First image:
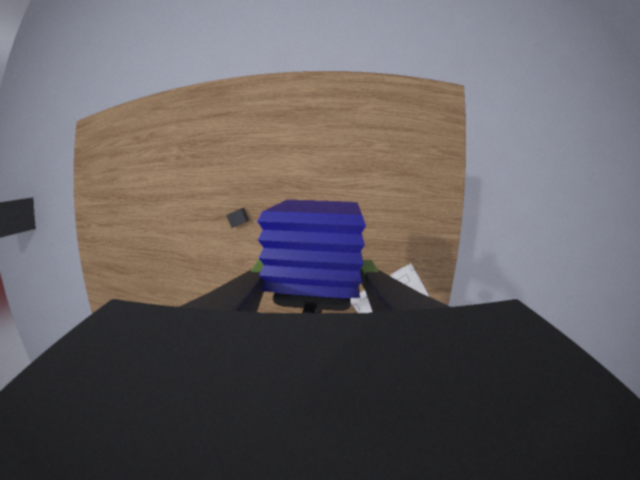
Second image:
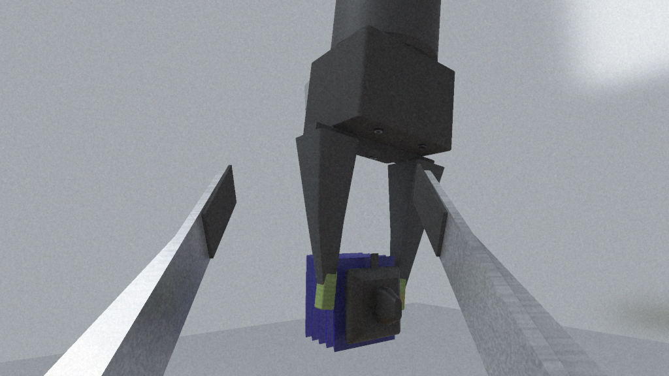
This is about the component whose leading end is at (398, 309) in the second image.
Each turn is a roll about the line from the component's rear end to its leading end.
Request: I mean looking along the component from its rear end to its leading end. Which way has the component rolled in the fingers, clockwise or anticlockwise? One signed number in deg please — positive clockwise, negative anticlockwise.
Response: +7
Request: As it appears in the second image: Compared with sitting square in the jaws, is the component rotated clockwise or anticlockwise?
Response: Anticlockwise
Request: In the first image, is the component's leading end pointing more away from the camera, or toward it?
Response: Away
